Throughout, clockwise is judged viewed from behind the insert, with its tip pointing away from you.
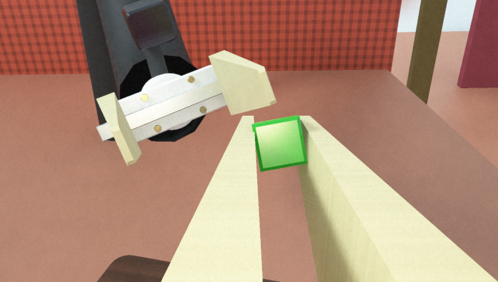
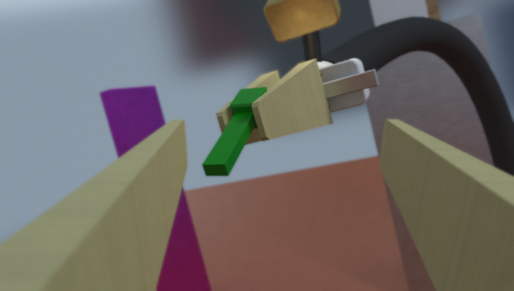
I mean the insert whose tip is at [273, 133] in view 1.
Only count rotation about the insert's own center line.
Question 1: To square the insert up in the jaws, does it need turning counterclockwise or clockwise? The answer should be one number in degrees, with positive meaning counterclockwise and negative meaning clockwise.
-11
